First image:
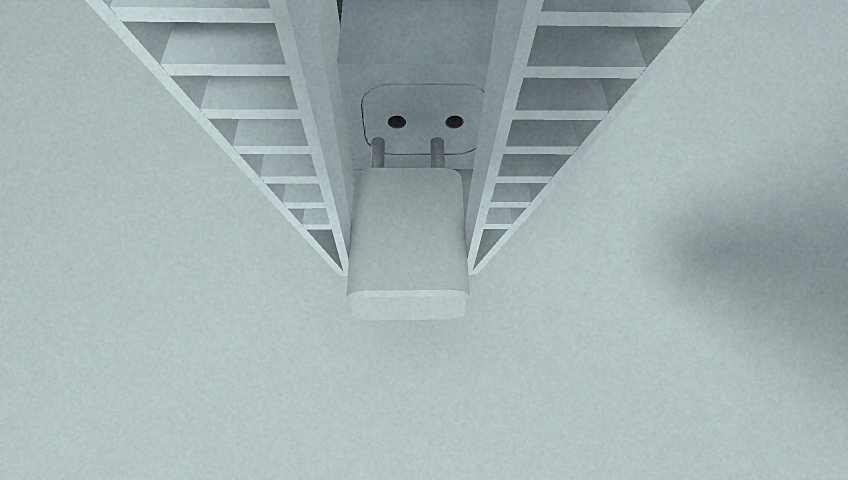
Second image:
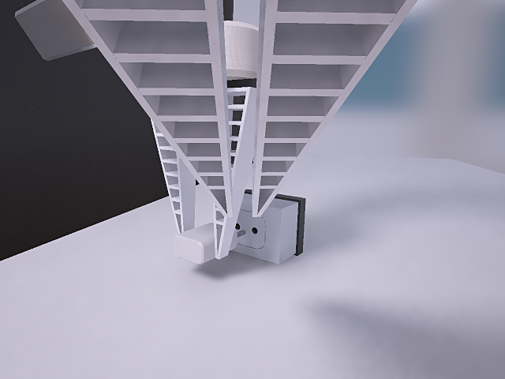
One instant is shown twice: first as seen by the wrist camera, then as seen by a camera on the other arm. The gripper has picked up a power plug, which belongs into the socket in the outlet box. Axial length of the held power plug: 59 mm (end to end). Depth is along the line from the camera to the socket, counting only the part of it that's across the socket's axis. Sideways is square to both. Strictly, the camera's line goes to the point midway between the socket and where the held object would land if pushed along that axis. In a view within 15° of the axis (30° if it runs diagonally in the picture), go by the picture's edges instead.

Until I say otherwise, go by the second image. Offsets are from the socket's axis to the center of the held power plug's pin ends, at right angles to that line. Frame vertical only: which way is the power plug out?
Toward the top

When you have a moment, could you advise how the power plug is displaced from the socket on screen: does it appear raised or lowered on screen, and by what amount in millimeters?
Raised, 3 mm
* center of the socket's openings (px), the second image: (245, 228)
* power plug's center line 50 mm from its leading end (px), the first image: (408, 279)
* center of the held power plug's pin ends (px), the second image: (235, 229)
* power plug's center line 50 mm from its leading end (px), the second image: (194, 246)
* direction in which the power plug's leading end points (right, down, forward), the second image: [0.56, -0.16, 0.81]

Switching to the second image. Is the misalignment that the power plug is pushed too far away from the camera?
Yes

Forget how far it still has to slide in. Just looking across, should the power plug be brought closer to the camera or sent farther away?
closer
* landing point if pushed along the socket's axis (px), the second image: (240, 227)
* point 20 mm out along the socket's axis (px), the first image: (427, 170)
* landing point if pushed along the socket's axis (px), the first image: (407, 122)
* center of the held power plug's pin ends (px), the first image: (407, 140)
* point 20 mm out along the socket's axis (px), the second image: (232, 234)
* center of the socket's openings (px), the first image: (425, 122)

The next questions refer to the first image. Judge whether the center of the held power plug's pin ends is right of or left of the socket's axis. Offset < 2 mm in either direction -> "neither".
left
